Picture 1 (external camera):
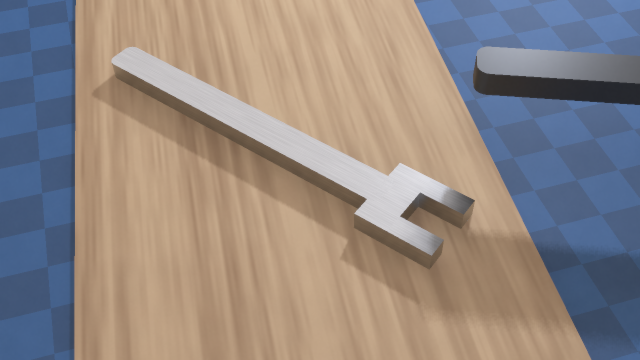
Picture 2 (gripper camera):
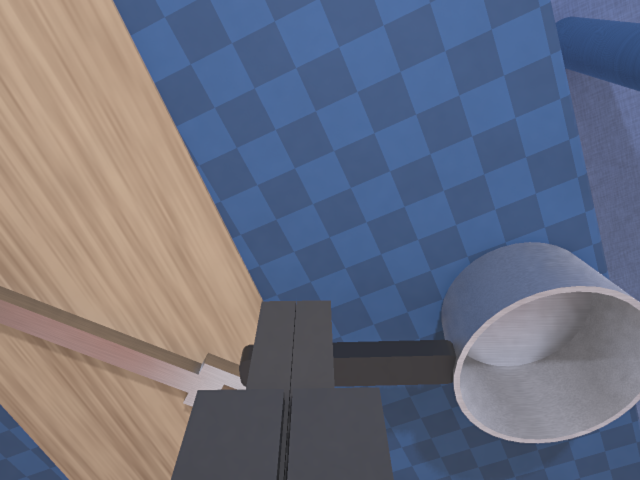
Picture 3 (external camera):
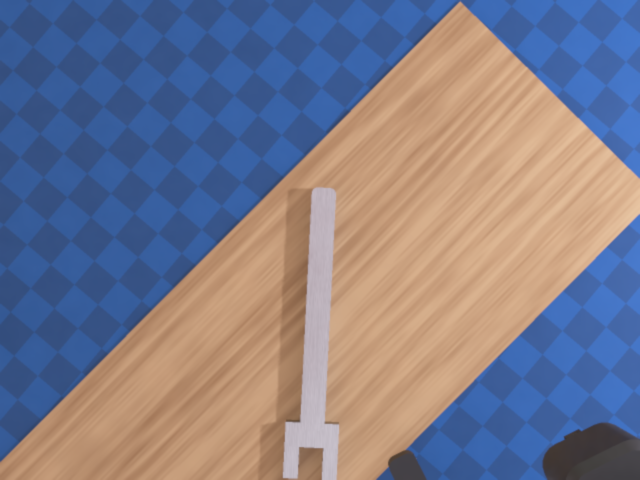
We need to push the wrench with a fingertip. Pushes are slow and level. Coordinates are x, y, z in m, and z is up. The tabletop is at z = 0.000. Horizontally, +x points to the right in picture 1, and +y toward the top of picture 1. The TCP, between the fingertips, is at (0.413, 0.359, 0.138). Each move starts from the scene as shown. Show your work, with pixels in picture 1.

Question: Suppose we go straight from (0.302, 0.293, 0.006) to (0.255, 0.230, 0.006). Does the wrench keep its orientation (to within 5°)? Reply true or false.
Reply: Center of mass: (284, 145)
Path: (358, 97) to (275, 178)
Looking along the push, its line passes 0.011 m left of the center of mass.
Pushing on the left turns it clockwise.
Answer: false

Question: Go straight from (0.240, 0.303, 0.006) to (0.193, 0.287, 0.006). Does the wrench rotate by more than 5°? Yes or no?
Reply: Center of mass: (284, 145)
Path: (254, 87) to (172, 106)
Looking along the push, its line passes 0.052 m right of the center of mass.
Pushing on the right turns it counterclockwise.
Answer: Yes

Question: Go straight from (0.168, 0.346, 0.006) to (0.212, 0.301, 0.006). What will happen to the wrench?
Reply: Center of mass: (284, 145)
Path: (145, 43) to (208, 89)
The line of the push goes through the center of mass.
That leaves almost no lever to turn it.
Answer: It slides along with almost no turn.

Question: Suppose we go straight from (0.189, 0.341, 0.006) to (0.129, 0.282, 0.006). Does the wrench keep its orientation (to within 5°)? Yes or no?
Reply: Center of mass: (284, 145)
Path: (177, 49) to (61, 113)
Looking along the push, its line passes 0.111 m right of the center of mass.
Pushing on the right turns it counterclockwise.
Answer: No
